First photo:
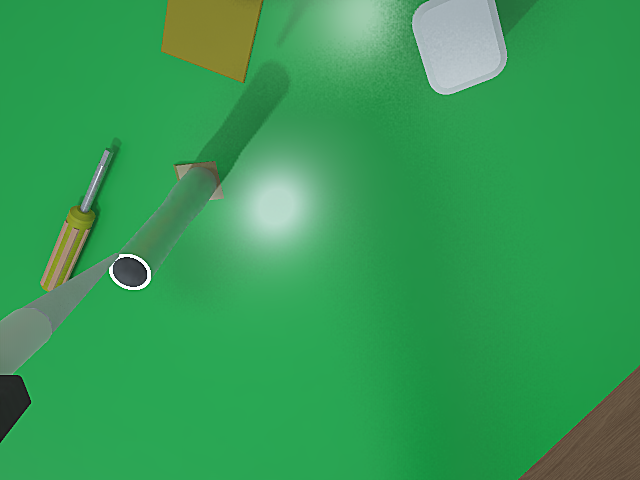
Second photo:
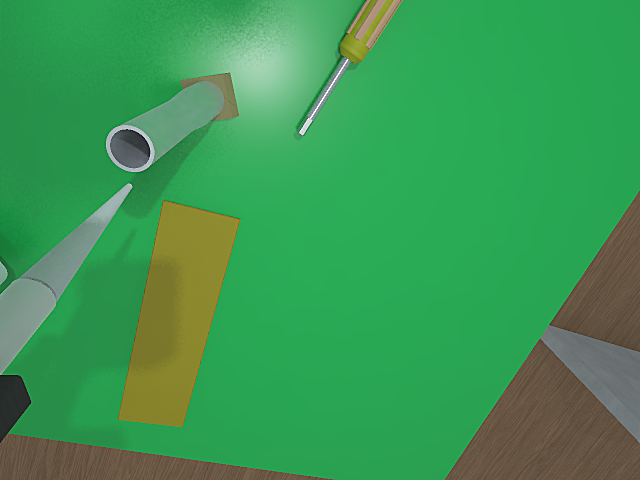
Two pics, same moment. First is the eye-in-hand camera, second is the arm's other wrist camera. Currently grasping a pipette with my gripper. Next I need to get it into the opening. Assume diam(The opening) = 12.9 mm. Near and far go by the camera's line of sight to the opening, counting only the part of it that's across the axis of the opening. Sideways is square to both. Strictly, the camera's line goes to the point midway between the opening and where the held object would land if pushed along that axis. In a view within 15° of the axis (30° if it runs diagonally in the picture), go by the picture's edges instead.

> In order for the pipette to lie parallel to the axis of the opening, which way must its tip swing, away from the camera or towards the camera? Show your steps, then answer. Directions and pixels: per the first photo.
Tip at [116, 255]
50 mm back along its center line: [35, 322]
If it were straight, that would be at [31, 349]
The difference has a component of 23.5 px towards the camera
At about 3.08 px/mm, that's 23.5 / 3.08 = 7.6 mm
Its back end leans asin(7.6 / 50) = 9° that way, so its tip points away from the camera
So: towards
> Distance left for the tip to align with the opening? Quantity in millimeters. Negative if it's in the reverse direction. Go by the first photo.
-7.3
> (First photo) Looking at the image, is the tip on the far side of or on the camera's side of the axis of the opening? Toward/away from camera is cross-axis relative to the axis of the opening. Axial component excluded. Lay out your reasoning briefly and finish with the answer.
The first photo: tip at [116, 255], opening at [130, 272]
The second photo: tip at [129, 186], opening at [130, 149]
Let g be the gap along the axis, d the offset away from the first photo's camera, and s the offset to the right in the first photo
s ≈ -7.3 mm
In the first photo it looks -2.2 mm out along the axis: 0.61 g + 0.79 d + 0.03 s = -2.2
In the second photo it looks 7.5 mm out along the axis: 0.46 g - 0.85 d + 0.26 s = 7.5
Solving: g = 6.5 mm, d = -7.5 mm
So: camera's side
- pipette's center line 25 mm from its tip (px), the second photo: [92, 228]
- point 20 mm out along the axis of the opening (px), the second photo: [102, 167]
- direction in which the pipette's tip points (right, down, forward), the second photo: [0.06, -0.57, 0.82]
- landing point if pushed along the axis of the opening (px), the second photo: [136, 179]
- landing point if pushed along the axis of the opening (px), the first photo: [123, 247]
